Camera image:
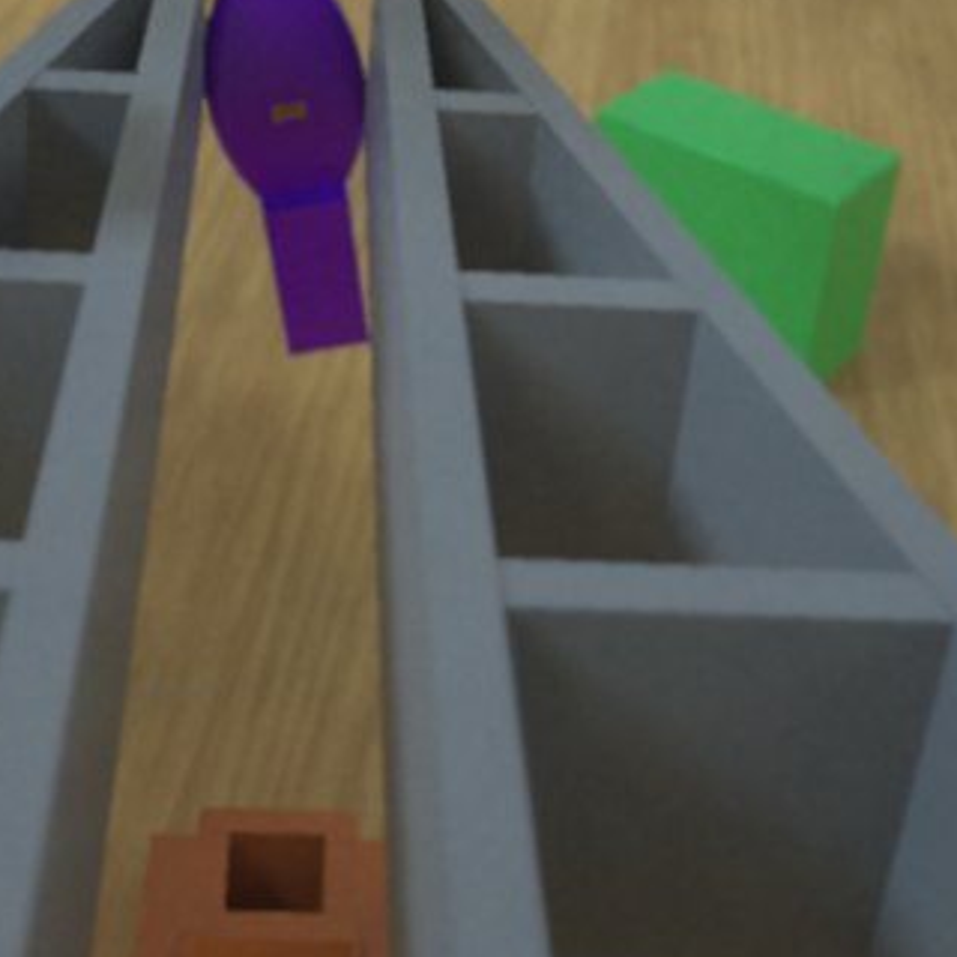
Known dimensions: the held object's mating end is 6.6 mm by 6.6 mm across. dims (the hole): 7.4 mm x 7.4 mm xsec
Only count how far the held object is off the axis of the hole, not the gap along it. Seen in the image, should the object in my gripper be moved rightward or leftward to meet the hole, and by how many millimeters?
Leftward, 1.0 mm

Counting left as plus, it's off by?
-1.0 mm

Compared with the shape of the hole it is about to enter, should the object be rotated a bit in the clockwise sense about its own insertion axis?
Yes

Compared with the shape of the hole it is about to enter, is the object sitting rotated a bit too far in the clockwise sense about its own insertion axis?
No

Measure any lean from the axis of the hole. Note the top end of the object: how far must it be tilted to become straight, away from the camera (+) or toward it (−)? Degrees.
18°

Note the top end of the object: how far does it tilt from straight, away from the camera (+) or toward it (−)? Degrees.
-18°

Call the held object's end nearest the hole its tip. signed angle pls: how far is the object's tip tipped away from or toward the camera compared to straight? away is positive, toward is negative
+18°

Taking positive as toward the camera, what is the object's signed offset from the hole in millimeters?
-31.0 mm

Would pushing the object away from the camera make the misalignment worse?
Yes

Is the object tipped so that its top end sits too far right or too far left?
left

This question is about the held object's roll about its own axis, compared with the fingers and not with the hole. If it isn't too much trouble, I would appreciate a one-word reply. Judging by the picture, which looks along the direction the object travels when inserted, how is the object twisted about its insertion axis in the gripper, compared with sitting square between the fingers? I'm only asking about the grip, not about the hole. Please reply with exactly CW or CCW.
CCW

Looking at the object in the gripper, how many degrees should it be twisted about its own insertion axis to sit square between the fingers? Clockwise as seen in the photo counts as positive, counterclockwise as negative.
9°
